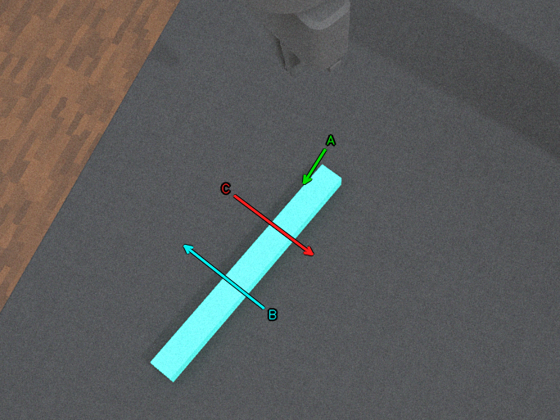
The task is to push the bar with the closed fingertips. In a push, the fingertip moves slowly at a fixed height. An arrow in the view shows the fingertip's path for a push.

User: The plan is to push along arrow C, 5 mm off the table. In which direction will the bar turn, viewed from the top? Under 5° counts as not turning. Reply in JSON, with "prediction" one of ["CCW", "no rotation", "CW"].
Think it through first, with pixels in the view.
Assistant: The push goes from (234, 196) to (311, 254).
In the view, it goes mostly right.
The center of mass is at (250, 268).
The push's line passes above the center of mass.
Pushing right, above the center of mass, turns it clockwise.
Answer: {"prediction": "CW"}
